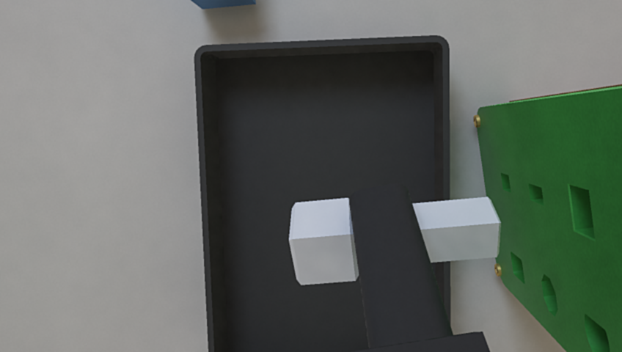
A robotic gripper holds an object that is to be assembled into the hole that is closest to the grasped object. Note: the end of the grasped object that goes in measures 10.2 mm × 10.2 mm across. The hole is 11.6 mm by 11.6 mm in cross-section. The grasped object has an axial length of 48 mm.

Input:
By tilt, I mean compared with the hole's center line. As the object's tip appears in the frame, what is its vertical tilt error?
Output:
Tip tilted down

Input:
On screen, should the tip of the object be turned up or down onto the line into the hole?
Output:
up

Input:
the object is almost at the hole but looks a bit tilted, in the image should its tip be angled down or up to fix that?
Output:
its tip should be angled up.

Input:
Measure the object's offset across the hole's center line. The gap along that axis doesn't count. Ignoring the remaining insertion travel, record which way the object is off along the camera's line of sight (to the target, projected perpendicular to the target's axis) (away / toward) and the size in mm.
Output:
Toward, 4.4 mm

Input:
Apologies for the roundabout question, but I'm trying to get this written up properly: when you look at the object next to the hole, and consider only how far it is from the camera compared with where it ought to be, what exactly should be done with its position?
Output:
Move it farther from the camera
